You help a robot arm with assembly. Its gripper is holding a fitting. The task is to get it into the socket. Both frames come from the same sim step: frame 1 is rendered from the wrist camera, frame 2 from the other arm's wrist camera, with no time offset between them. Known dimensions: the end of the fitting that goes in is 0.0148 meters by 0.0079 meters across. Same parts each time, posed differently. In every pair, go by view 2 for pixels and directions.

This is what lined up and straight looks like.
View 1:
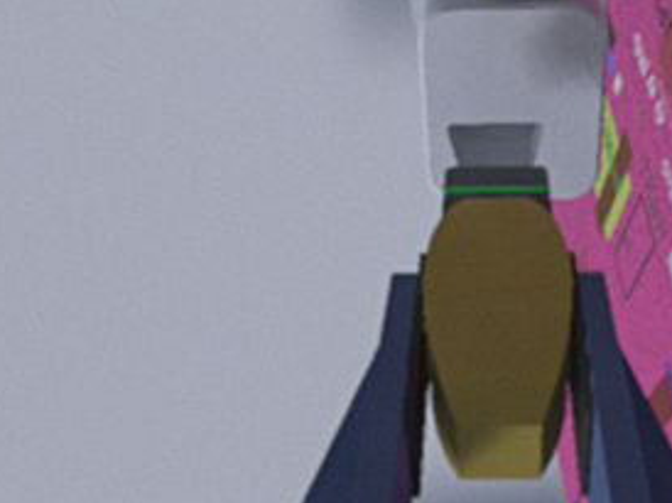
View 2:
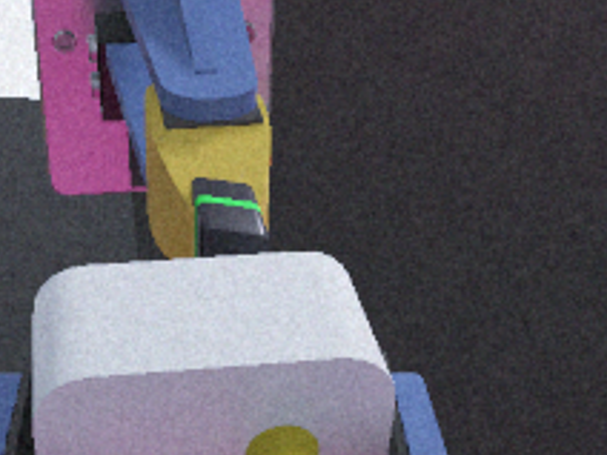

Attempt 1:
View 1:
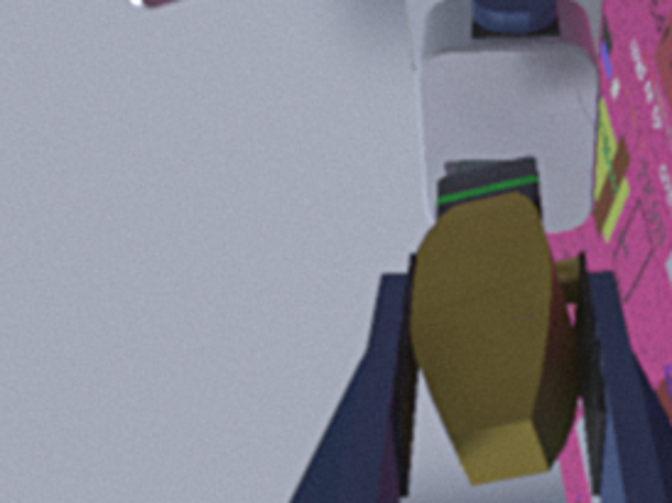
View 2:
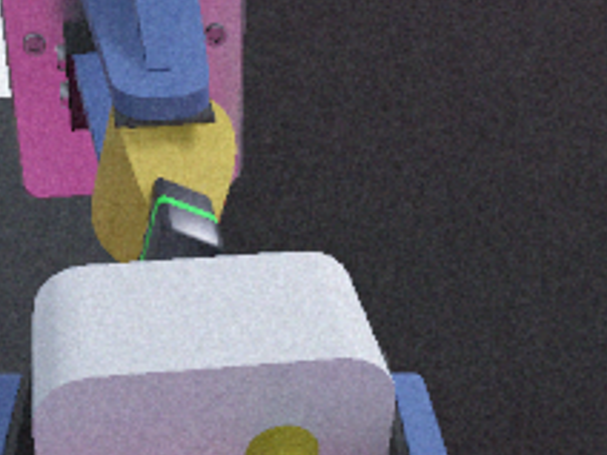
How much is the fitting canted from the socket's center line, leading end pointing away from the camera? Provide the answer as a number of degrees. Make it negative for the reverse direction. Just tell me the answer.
0
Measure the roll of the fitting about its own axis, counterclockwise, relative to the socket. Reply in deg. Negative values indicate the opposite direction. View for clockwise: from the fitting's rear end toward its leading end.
14
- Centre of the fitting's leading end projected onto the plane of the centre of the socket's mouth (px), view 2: x=192, y=342
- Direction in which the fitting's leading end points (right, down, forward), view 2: [0.12, 0.58, -0.81]

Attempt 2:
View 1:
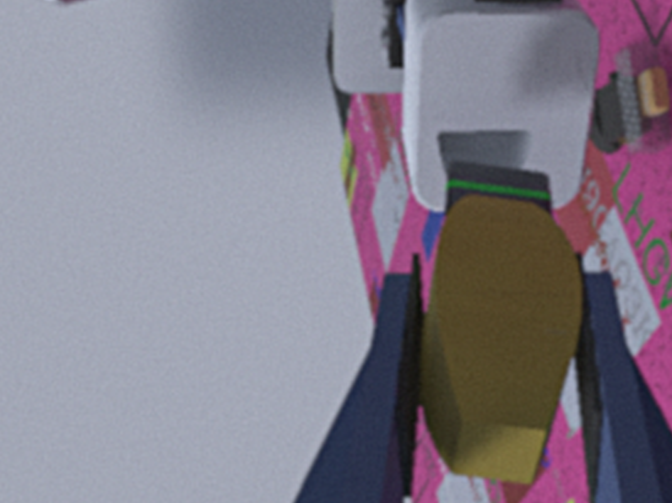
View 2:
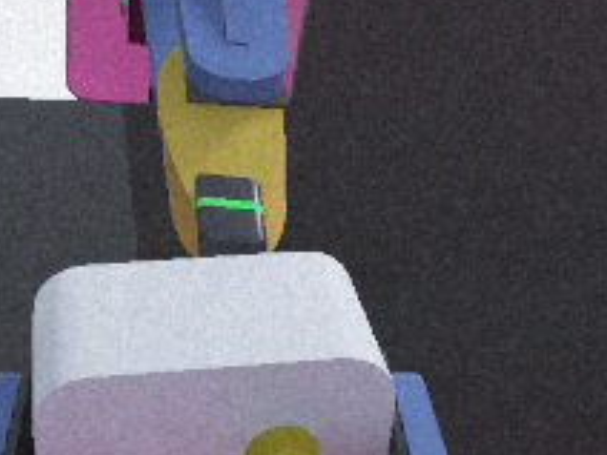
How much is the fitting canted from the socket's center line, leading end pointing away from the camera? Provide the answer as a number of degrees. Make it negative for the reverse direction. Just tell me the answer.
7
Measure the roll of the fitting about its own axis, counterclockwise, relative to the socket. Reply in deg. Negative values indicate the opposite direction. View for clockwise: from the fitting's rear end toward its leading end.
-5
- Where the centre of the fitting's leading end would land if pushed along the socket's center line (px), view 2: x=250, y=337
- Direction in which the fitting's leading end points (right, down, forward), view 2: [0.04, 0.70, -0.71]

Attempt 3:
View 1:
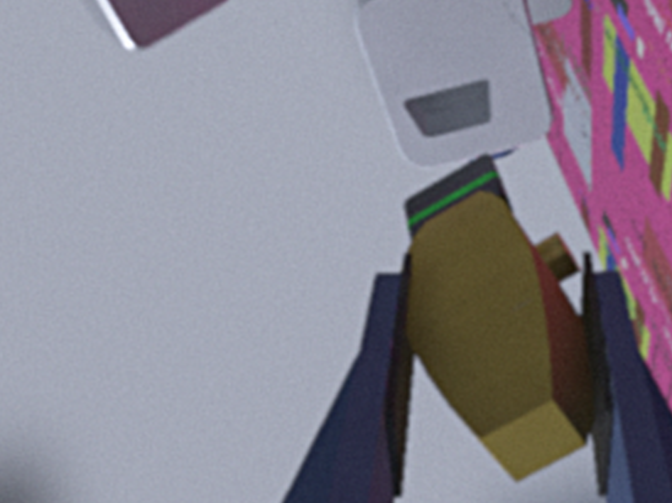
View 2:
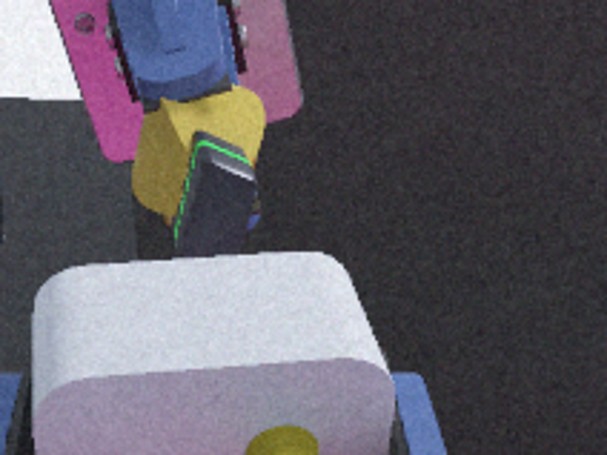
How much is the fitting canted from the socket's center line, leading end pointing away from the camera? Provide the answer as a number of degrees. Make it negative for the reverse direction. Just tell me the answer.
-7
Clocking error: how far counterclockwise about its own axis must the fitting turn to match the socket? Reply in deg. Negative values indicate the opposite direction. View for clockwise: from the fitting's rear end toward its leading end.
-14
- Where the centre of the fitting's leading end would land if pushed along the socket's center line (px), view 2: x=251, y=337
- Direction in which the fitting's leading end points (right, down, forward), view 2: [0.12, 0.48, -0.87]

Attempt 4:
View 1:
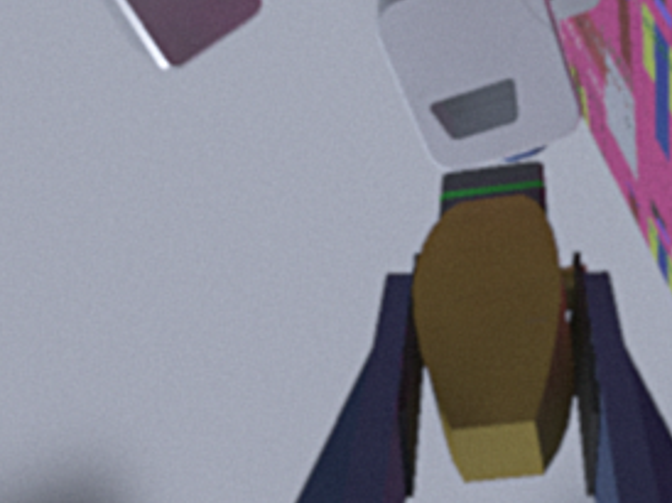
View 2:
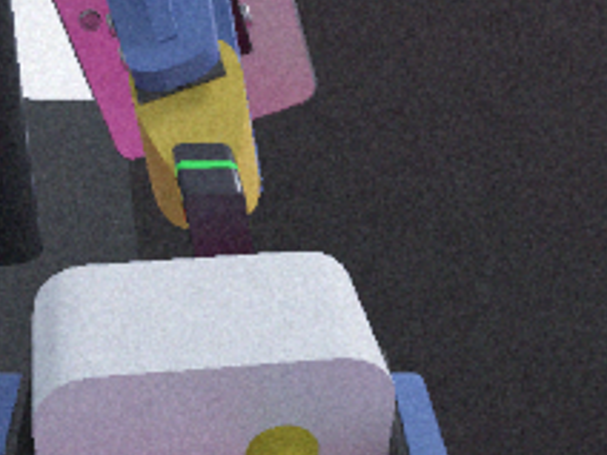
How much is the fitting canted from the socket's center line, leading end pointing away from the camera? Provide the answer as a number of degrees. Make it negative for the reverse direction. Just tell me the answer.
3
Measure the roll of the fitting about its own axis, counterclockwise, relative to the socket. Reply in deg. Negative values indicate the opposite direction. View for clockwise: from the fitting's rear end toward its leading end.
-10
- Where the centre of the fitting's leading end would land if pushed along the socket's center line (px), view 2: x=250, y=349
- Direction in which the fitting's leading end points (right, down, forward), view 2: [0.12, 0.62, -0.77]

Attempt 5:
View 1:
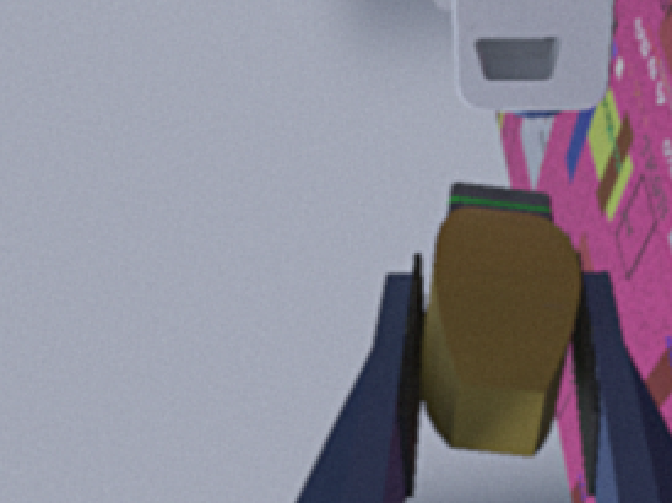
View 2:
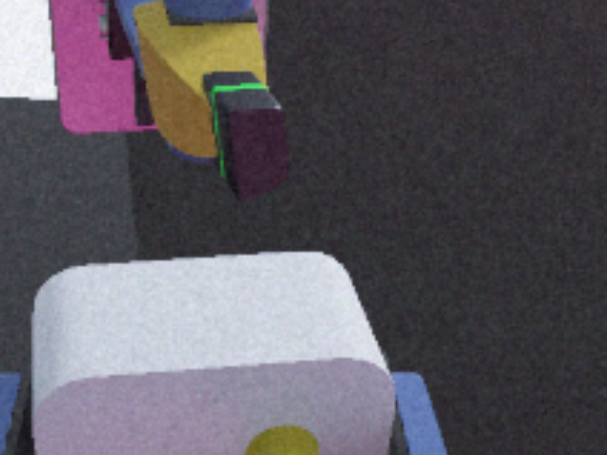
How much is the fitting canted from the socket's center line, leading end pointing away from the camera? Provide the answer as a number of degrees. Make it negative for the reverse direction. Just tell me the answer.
3
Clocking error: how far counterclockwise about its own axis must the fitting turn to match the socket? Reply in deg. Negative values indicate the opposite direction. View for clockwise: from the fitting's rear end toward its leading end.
8
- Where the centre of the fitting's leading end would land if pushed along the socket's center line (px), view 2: x=315, y=304
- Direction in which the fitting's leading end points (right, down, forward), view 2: [0.28, 0.57, -0.77]
